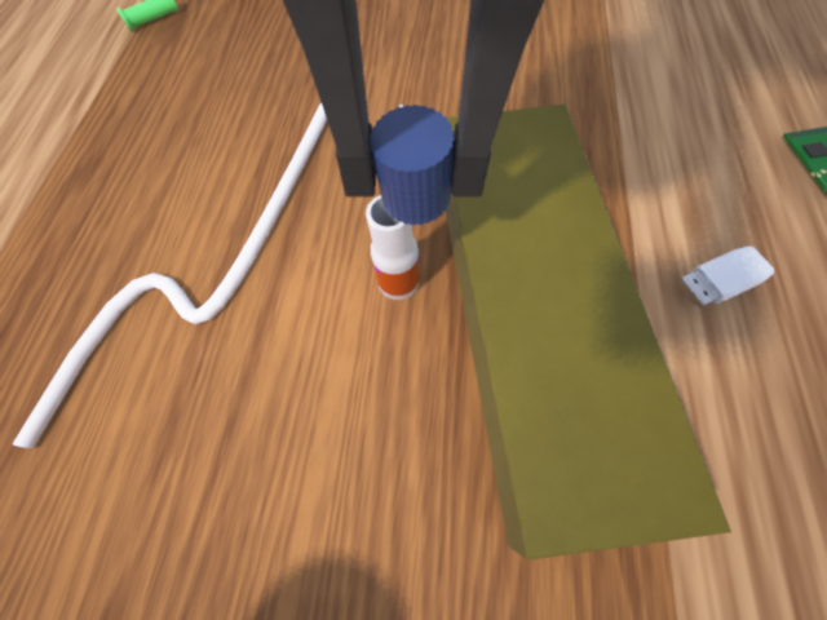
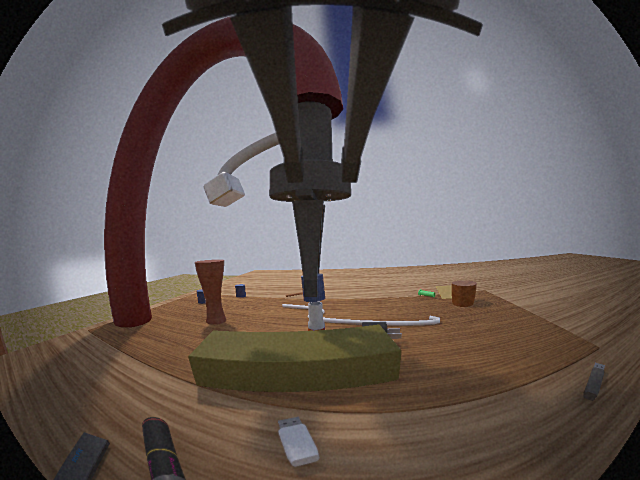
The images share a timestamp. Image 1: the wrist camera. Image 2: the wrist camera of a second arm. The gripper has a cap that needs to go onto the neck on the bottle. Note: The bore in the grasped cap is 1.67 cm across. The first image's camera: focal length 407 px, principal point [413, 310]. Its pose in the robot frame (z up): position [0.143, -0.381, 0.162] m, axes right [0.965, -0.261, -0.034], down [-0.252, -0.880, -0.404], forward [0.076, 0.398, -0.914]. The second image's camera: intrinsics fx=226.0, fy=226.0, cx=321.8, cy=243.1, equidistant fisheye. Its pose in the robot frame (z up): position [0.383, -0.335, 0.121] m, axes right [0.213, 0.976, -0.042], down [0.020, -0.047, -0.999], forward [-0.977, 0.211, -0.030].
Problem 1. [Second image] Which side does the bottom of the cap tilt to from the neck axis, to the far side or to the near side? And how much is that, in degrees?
2° to the near side

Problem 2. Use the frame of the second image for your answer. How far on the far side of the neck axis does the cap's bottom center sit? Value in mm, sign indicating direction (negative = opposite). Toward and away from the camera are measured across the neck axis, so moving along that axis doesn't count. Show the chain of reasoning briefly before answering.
The second image: bottom at [314, 299], neck at [315, 303]
The first image: bottom at [416, 195], neck at [388, 211]
Let g be the gap along the axis, d the offset away from the second image's camera, and s the offset to the right in the second image
s ≈ -0.4 mm
In the second image it looks 4.2 mm out along the axis: 0.96 g + 0.29 d = 4.2
In the first image it looks 9.5 mm across the axis (right is positive): -1.0 d + 0.04 s = 9.5
Solving: g = 7.2 mm, d = -9.5 mm
Answer: -9.5
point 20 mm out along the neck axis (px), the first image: [382, 168]
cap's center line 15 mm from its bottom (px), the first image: [413, 163]
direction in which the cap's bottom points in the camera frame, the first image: [0.06, 0.35, 0.94]
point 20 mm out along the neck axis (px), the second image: [314, 285]
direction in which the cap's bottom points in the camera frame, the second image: [0.10, 0.99, 0.00]
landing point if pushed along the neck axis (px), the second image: [314, 306]
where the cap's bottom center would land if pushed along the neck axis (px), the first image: [416, 209]

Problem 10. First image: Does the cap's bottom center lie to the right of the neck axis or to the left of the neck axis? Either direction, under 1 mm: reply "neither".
right

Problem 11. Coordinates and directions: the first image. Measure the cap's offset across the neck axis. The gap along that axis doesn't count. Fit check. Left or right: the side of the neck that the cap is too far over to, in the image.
Right
